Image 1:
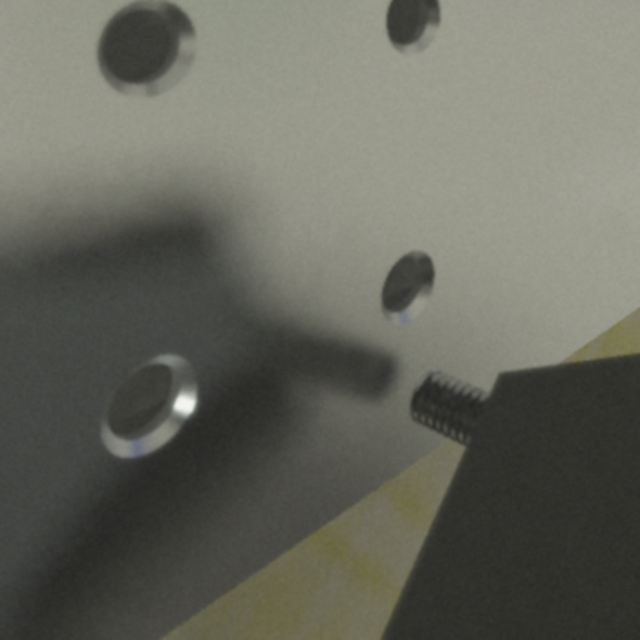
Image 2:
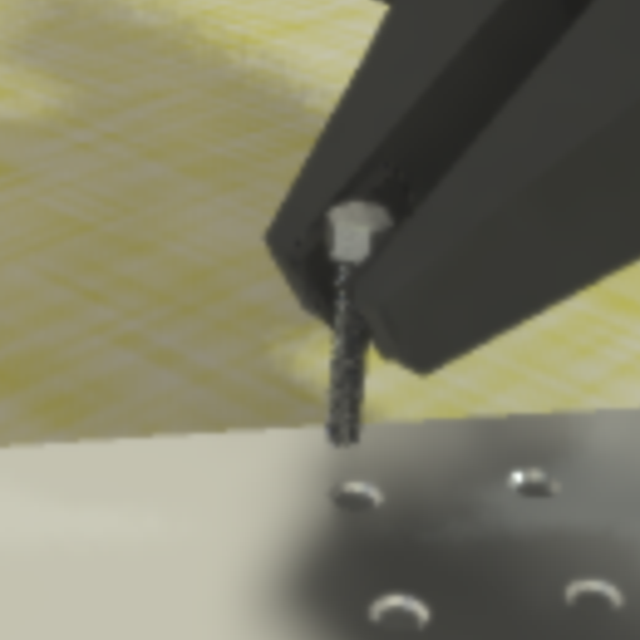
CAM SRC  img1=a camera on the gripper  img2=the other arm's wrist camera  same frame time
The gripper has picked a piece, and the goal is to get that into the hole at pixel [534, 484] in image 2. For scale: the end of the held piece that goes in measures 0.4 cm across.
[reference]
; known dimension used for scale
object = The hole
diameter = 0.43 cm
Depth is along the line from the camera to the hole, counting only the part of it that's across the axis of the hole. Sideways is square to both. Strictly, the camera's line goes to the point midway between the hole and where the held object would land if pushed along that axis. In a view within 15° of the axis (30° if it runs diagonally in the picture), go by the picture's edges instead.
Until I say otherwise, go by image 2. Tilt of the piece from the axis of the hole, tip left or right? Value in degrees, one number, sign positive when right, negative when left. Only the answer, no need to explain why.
-1
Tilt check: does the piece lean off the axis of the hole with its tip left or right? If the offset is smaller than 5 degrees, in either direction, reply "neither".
neither
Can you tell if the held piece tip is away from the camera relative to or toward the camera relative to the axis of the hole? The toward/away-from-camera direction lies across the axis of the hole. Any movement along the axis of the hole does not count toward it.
Away
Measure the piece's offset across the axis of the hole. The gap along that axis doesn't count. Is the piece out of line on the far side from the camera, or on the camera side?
On the far side from the camera, 1.8 mm.
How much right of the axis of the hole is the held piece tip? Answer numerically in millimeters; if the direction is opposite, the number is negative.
-21.4
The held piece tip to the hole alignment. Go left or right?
Right
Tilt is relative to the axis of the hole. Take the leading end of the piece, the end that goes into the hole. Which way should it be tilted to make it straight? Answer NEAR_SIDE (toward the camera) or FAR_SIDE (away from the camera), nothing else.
NEAR_SIDE
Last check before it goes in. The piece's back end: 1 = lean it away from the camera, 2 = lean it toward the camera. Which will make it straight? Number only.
1
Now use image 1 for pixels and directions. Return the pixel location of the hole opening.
(151, 405)
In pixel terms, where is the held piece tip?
(426, 395)
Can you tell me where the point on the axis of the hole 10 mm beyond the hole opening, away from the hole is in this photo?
(255, 473)
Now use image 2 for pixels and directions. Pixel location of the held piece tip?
(342, 439)
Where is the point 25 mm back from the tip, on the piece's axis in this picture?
(359, 234)
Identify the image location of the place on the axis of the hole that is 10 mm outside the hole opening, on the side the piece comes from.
(544, 405)
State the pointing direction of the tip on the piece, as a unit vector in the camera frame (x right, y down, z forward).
[-0.09, 0.81, 0.58]
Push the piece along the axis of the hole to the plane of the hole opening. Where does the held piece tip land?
(341, 457)
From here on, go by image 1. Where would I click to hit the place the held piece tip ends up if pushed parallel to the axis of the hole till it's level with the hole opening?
(405, 385)
